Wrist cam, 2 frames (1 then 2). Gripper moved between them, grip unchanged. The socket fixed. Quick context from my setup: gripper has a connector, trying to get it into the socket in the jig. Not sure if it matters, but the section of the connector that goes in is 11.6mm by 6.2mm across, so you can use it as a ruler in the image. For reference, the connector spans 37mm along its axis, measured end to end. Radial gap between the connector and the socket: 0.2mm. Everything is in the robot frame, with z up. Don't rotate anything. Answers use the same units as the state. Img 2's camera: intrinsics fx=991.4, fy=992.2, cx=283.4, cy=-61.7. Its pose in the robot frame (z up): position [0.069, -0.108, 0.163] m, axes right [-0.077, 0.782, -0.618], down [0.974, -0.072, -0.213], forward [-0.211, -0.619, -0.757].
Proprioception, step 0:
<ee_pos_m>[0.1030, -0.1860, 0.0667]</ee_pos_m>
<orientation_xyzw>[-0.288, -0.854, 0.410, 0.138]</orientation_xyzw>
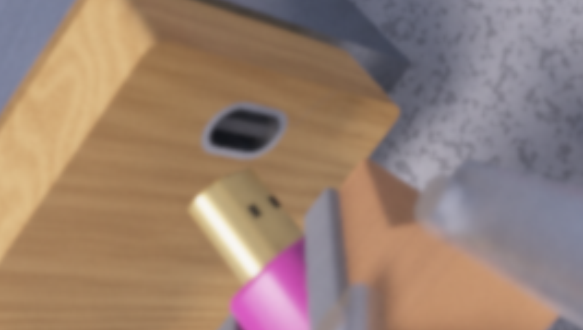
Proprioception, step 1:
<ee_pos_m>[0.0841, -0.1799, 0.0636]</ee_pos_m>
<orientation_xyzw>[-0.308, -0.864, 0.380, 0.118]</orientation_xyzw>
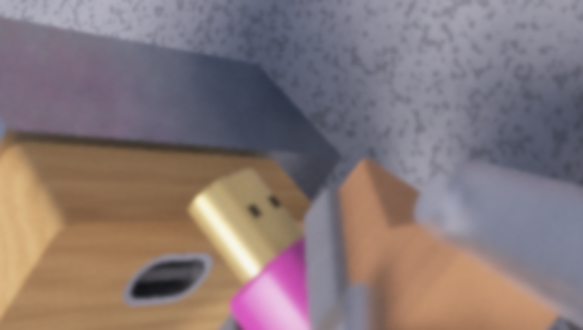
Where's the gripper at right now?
[0.0841, -0.1799, 0.0636]
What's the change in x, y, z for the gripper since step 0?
[-0.0189, 0.0061, -0.0031]
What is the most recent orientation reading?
[-0.308, -0.864, 0.380, 0.118]
